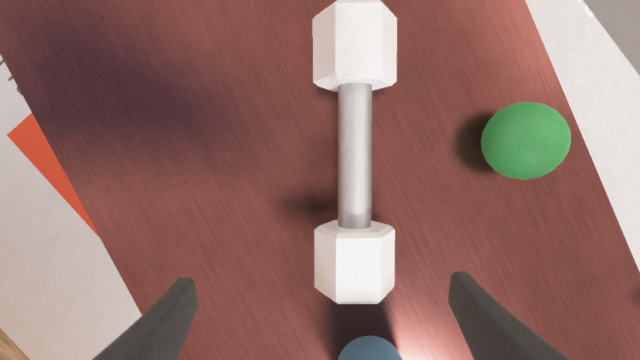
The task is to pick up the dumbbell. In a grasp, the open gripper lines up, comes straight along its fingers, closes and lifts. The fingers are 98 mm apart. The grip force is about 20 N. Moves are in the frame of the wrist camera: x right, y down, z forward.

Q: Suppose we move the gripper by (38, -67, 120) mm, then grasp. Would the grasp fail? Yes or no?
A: No

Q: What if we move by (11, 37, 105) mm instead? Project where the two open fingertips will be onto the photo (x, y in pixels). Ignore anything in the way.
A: (266, 295) and (407, 292)

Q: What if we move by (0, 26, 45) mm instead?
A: (227, 314) and (416, 310)
